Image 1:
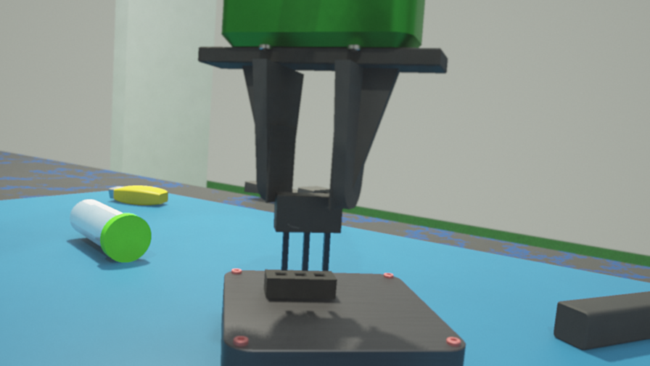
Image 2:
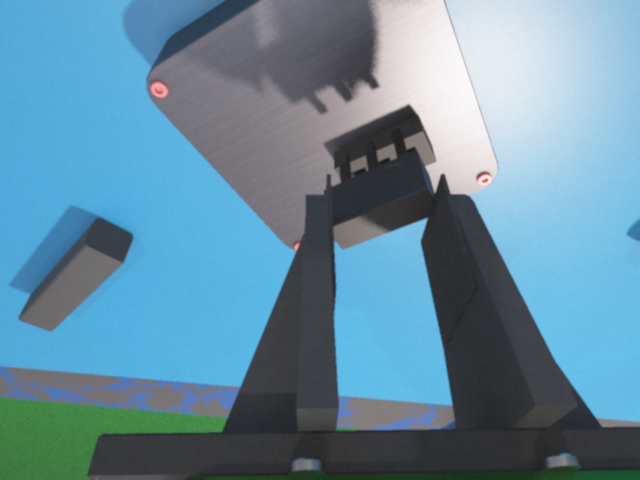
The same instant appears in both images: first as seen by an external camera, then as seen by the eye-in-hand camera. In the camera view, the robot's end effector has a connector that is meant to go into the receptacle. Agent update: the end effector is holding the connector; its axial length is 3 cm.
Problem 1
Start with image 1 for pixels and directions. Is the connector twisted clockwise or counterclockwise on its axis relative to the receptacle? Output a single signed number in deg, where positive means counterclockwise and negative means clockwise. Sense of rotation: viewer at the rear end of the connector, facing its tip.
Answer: 1
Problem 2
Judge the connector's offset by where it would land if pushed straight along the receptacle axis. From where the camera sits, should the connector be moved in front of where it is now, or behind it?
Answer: behind
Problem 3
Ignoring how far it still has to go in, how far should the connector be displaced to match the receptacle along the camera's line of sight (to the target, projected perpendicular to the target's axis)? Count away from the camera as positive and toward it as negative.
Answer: +12.7 mm
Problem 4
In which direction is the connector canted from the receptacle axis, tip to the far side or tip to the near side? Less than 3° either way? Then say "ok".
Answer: ok
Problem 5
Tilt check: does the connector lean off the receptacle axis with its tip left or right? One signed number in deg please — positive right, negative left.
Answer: 1
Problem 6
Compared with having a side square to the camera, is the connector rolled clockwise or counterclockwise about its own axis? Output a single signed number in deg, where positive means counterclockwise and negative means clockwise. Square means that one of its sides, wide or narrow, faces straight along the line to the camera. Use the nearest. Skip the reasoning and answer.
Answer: 9
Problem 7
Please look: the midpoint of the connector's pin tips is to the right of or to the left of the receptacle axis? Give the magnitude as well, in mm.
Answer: 1.6 mm right
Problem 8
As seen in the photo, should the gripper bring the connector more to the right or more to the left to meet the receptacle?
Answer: It should bring it more to the left.
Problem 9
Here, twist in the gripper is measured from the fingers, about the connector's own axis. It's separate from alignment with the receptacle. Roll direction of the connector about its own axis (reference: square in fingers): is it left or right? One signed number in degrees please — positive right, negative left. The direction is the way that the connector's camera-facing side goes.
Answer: 30
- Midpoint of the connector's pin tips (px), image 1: [304, 270]
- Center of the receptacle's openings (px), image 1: [300, 274]
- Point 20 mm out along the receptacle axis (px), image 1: [304, 226]
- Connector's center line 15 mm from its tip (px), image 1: [306, 232]
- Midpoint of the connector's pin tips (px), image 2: [369, 145]
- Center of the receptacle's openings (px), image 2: [384, 165]
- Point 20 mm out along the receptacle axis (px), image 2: [391, 211]
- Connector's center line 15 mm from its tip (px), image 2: [375, 180]
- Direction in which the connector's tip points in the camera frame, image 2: [-0.01, -0.73, 0.68]
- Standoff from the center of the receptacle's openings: 5.5 mm
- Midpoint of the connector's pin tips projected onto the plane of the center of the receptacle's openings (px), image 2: [368, 133]
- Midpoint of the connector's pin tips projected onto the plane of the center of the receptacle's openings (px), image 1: [303, 283]
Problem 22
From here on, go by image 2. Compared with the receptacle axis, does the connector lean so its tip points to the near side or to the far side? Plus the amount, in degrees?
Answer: 0°
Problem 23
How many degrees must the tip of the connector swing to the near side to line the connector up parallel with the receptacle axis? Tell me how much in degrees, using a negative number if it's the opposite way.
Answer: 0
